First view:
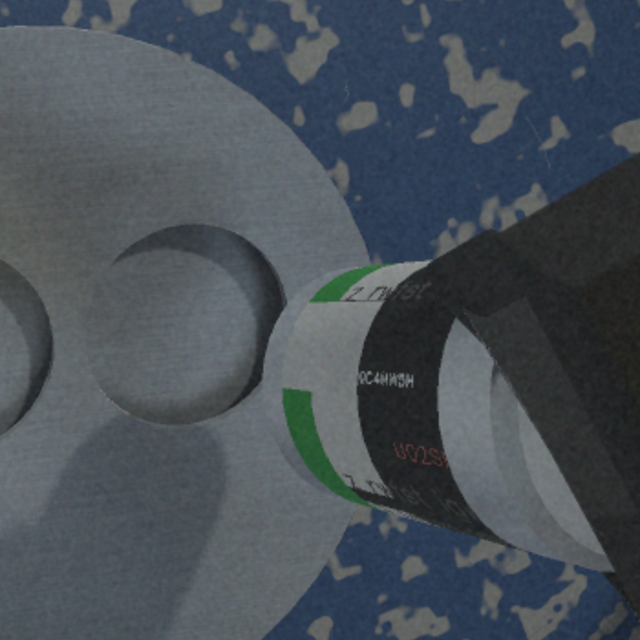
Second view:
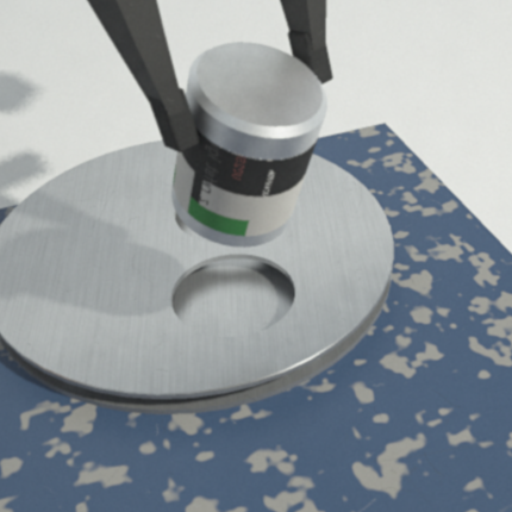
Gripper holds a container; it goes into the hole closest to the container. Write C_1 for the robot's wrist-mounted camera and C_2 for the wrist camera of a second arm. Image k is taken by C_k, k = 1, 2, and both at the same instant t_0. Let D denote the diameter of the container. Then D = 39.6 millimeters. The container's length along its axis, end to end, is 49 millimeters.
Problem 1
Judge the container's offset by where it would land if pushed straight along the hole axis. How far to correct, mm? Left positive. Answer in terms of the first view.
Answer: 12.2 mm
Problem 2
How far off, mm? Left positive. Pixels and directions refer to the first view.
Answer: -12.2 mm
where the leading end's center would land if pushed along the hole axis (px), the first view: [240, 310]
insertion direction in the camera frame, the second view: [0.00, 0.71, 0.71]
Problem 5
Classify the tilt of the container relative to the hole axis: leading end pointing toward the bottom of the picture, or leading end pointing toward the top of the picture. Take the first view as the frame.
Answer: down
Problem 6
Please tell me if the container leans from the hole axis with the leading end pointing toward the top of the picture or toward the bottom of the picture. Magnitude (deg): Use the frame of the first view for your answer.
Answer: 15° down
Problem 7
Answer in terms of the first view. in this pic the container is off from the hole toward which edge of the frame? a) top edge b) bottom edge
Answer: a
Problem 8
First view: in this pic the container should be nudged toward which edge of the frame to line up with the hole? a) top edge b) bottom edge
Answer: b
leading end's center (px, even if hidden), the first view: [353, 382]
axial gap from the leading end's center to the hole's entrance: 49.8 mm
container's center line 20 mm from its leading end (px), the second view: [242, 160]
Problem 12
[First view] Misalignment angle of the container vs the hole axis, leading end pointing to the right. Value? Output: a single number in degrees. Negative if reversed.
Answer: -11
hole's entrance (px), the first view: [188, 328]
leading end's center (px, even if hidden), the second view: [231, 204]
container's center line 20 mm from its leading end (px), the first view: [442, 390]
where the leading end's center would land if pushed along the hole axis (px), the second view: [242, 314]
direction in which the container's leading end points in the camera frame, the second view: [-0.26, 0.55, 0.79]
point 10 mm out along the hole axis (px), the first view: [203, 341]
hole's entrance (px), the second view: [233, 293]
